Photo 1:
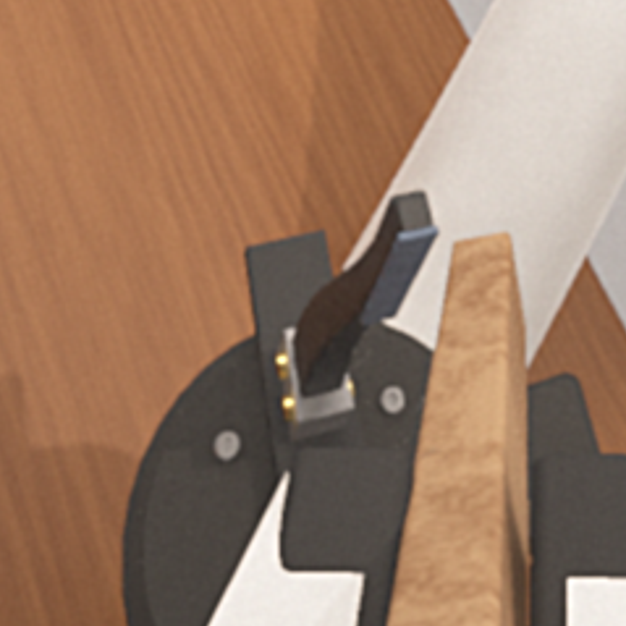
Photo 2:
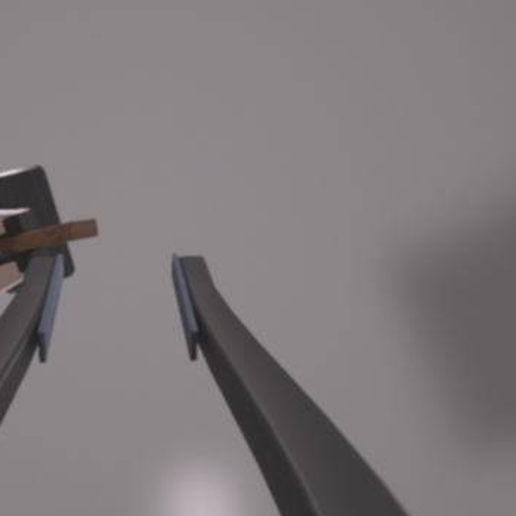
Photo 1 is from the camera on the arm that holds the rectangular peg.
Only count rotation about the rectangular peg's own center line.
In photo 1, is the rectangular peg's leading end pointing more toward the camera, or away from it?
Away

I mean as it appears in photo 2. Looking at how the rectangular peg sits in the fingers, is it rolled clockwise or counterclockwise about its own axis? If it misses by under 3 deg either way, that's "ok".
Clockwise

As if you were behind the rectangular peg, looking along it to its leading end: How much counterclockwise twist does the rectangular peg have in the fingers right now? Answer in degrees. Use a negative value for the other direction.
11
